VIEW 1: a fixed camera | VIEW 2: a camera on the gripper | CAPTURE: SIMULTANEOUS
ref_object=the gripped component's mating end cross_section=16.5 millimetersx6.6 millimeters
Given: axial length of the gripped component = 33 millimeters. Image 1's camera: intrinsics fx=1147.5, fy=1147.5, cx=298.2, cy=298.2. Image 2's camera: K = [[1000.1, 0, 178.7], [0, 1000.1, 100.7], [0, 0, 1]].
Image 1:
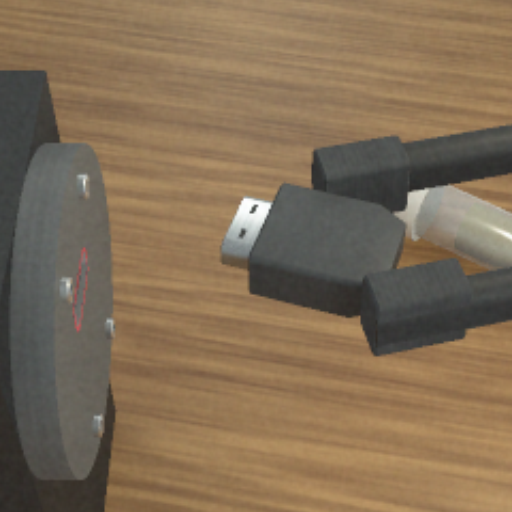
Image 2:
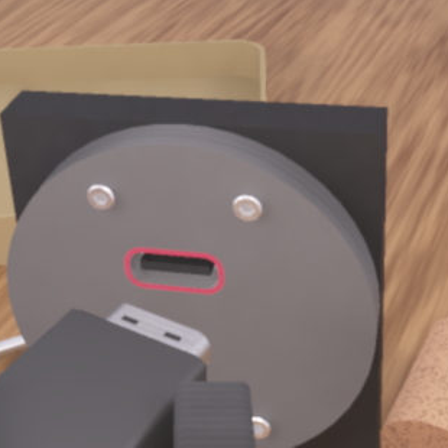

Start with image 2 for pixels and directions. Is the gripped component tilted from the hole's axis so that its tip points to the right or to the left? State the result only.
right
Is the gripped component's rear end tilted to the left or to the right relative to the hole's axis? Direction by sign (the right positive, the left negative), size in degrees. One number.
-15
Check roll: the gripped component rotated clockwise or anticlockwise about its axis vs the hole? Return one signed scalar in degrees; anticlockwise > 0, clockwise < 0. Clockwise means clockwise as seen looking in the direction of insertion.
-4
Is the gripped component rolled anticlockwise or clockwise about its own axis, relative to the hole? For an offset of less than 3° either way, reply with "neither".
clockwise
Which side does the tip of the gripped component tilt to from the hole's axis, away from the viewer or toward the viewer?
toward
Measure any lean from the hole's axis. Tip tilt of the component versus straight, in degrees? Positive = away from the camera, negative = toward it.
-7°
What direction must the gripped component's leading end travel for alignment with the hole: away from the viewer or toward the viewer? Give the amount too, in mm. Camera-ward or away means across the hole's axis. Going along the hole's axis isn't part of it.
12.7 mm away
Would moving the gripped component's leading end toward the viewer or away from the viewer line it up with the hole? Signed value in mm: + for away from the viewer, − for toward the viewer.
12.7
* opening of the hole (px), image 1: x=81, y=288
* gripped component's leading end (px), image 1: x=233, y=229
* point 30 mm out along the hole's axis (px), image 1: x=228, y=290
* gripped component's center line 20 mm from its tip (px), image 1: x=329, y=251
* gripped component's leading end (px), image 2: x=162, y=334
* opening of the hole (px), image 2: x=173, y=270
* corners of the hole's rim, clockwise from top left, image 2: x=128, y=251, x=217, y=258, x=219, y=290, x=131, y=282
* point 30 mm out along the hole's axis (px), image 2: x=124, y=379
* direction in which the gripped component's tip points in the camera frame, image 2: [0.52, -0.39, 0.76]
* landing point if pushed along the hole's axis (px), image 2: x=210, y=223
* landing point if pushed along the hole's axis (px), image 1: x=78, y=227
